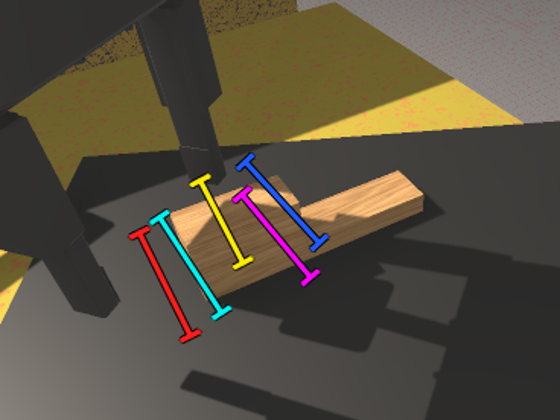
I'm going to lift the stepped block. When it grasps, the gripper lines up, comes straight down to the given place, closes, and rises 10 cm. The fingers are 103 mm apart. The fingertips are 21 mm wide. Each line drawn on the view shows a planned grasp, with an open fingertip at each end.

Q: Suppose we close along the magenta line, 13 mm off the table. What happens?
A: It's held firmly, and lifts cleanly.
